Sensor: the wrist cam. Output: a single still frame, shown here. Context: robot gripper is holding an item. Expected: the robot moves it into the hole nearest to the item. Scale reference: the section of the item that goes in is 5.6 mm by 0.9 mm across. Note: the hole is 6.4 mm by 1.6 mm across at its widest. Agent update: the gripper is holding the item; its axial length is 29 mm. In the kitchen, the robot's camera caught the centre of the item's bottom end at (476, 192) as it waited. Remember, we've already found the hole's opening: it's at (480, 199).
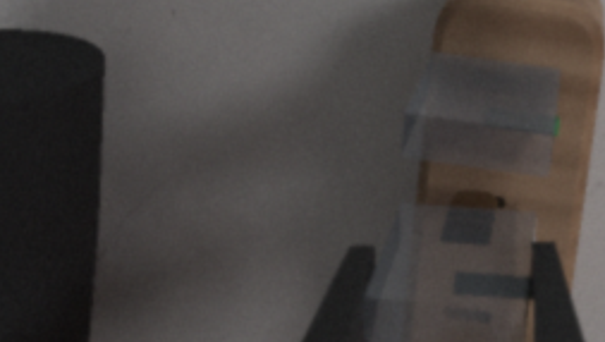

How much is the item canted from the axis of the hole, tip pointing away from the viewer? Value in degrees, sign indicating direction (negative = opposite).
0
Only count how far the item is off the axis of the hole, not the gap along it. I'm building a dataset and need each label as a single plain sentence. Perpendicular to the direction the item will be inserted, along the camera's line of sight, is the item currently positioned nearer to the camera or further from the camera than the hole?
It is positioned nearer to the camera.
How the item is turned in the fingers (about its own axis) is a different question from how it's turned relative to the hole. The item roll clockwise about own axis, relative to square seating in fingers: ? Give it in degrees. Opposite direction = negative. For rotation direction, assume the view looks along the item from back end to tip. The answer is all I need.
3
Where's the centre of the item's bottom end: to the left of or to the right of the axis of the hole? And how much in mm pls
left, 0.7 mm
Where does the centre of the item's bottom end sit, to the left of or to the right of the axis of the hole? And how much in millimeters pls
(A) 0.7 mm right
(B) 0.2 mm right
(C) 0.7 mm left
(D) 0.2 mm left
C
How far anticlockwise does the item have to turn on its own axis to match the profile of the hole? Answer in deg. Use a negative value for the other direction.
-5
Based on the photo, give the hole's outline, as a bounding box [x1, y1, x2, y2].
[455, 191, 505, 208]
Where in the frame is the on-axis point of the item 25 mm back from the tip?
(449, 302)
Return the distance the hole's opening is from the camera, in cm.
14.0 cm
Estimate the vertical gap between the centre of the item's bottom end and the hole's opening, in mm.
2.1 mm
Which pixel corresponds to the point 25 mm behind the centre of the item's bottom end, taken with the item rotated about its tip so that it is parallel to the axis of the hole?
(449, 302)
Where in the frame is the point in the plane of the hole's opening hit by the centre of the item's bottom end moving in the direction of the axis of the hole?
(478, 185)
